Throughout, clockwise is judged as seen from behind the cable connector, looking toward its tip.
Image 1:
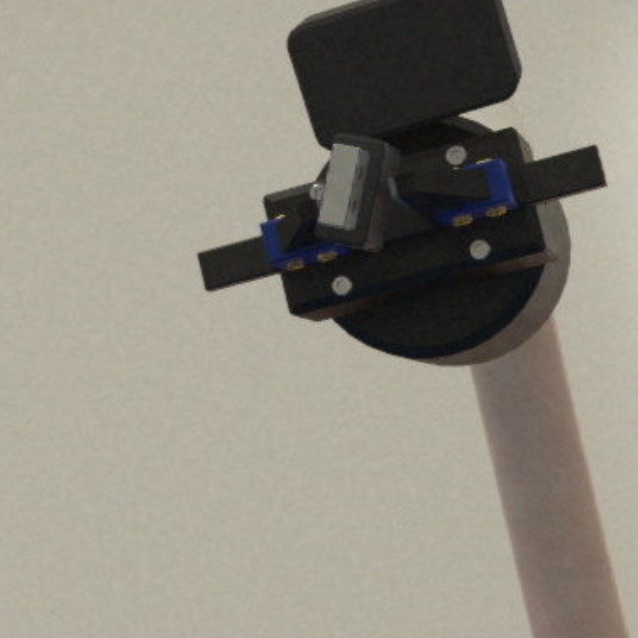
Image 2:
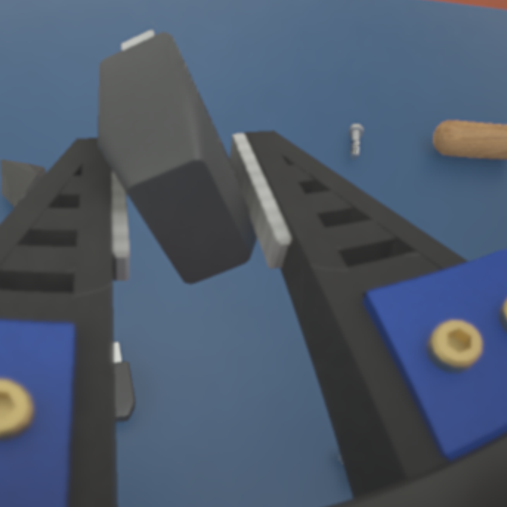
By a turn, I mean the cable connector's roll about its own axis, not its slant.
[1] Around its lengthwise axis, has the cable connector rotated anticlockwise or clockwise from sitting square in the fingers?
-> anticlockwise
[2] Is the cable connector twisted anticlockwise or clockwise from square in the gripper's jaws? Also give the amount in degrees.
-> 26 degrees anticlockwise
